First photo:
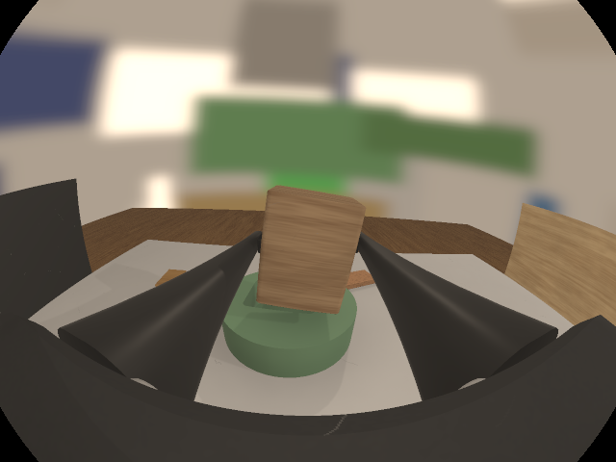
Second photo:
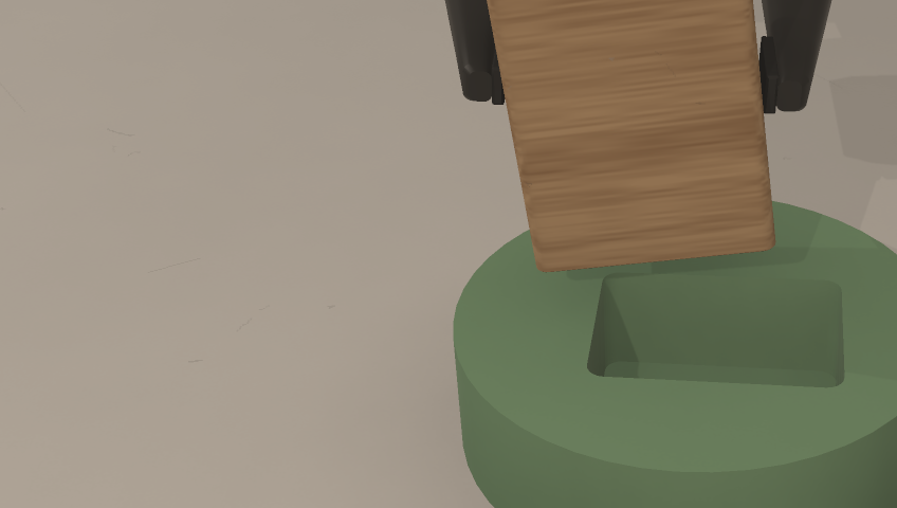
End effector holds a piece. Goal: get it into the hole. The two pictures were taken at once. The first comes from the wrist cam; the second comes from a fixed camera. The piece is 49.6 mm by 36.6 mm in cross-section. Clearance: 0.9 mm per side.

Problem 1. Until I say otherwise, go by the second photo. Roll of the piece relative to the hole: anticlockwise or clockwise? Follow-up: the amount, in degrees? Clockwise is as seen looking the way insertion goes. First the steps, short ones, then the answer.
Across its leading end, its midline runs from (540, 228) to (771, 204)
Matched to the hole, that would run from (541, 223) to (771, 208)
So it's rolled about 4° anticlockwise
Answer: anticlockwise, 4°

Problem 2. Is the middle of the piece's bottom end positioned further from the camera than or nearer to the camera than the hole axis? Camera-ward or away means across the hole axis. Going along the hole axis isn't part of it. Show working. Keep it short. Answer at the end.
The second photo: leading end at (654, 216), hole at (717, 326)
The first photo: leading end at (298, 293), hole at (281, 295)
Let g be the gap along the axis, d the offset away from the second photo's camera, and s the offset to the right in the second photo
s ≈ -13.3 mm
In the second photo it looks 23.4 mm out along the axis: 0.82 g + 0.58 d + 0.01 s = 23.4
In the first photo it looks 1.8 mm out along the axis: 0.84 g - 0.54 d + 0.07 s = 1.8
Solving: g = 15.4 mm, d = 18.8 mm
Answer: further

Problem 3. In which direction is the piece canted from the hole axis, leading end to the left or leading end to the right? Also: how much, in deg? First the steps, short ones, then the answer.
Leading end at (654, 216)
50 mm back along its center line: (624, 3)
If it were straight, that would be at (652, 1)
The difference has a component of 27.9 px to the left
At about 5.06 px/mm, that's 27.9 / 5.06 = 5.5 mm
Its back end leans asin(5.5 / 50) = 6° that way, so its leading end points to the right
Answer: right, 6°
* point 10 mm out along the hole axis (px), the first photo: (281, 284)
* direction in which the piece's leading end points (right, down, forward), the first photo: [-0.17, 0.95, 0.28]
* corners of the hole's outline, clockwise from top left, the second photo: (604, 271), (841, 280), (845, 388), (584, 375)
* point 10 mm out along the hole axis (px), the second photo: (717, 287)
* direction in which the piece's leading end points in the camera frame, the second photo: [0.18, 0.84, 0.52]
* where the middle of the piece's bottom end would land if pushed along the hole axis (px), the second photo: (654, 276)
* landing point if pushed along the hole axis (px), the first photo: (297, 311)
